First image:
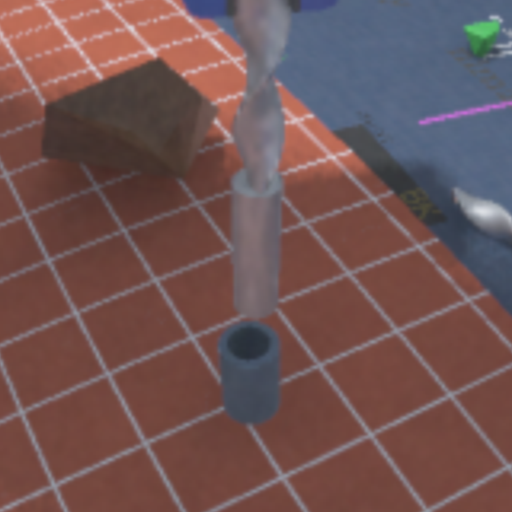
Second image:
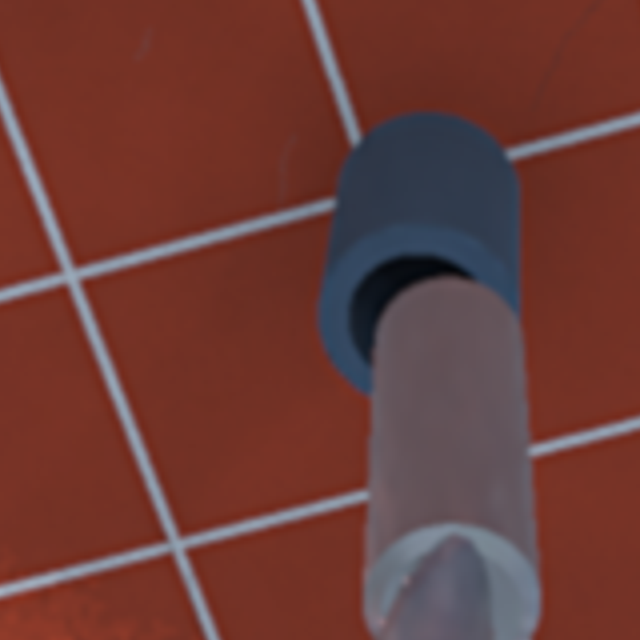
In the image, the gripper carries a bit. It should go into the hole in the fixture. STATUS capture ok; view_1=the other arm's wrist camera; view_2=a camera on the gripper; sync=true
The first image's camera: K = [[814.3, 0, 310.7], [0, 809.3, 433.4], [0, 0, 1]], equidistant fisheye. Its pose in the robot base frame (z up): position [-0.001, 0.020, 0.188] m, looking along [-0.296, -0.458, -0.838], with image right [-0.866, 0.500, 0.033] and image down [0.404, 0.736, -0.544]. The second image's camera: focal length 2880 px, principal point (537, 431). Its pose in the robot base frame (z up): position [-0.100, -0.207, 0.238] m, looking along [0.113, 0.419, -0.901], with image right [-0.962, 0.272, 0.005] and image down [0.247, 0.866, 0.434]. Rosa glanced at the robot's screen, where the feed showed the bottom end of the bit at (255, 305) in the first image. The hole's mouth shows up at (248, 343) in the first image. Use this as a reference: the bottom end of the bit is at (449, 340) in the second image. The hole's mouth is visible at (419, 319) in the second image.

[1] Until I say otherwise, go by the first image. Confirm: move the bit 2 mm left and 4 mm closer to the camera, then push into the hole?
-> Yes. It's already straight, so go ahead.
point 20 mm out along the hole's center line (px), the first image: (246, 295)
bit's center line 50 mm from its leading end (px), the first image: (257, 162)
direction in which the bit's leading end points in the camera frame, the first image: [-0.06, 0.55, 0.84]
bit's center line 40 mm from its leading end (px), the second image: (451, 573)
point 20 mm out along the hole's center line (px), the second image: (411, 418)
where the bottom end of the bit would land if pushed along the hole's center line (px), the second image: (452, 284)
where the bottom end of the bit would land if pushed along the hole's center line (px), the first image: (256, 332)
